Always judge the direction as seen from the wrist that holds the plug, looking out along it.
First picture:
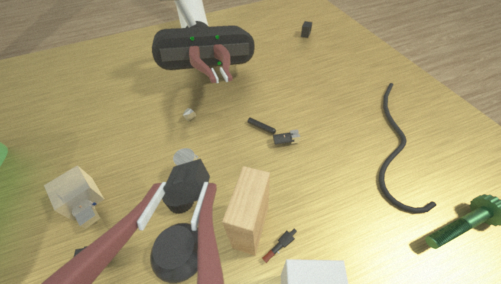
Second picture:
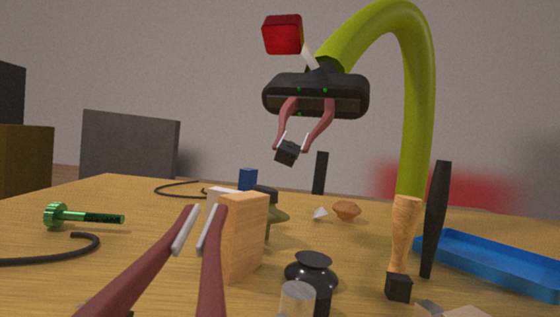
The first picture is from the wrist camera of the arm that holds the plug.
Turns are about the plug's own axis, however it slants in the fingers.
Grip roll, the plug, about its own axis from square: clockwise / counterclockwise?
Counterclockwise
